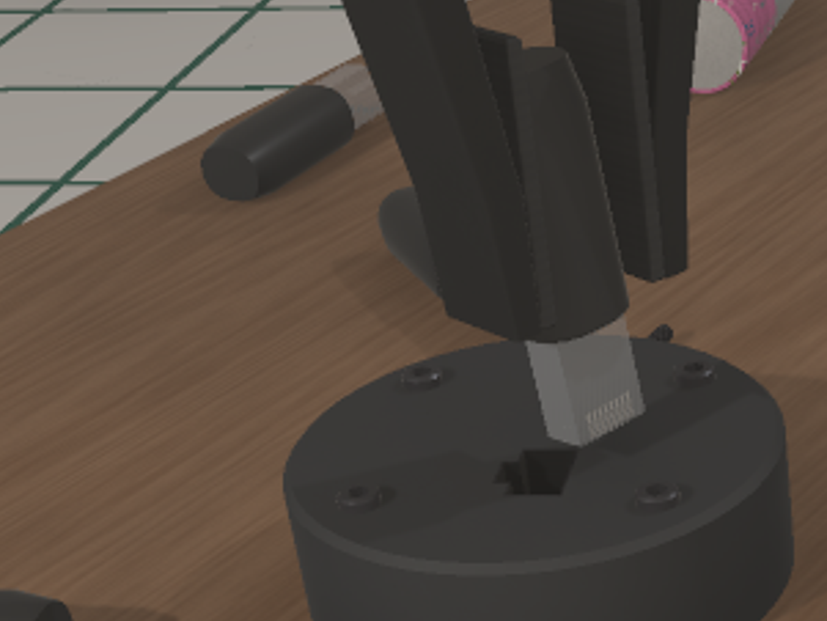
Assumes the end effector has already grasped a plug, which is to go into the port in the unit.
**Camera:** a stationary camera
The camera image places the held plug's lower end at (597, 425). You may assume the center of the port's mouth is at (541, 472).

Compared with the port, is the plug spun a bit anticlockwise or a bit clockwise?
clockwise
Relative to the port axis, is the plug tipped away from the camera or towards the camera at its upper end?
away
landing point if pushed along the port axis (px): (601, 455)
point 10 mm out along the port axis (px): (531, 404)
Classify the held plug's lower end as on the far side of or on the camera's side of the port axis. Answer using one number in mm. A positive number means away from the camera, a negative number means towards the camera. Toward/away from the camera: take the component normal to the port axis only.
3
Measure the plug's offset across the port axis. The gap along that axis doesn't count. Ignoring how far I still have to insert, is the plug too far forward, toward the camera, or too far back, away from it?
It's too far back.
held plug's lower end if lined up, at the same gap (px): (537, 442)
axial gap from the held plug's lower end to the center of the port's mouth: 4 mm
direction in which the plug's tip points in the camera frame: [0.16, 0.82, 0.54]
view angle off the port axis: 63 degrees
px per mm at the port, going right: 7.5
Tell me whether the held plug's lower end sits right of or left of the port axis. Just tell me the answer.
right
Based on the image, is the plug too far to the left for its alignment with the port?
No
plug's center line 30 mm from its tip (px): (547, 209)
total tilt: 6 degrees
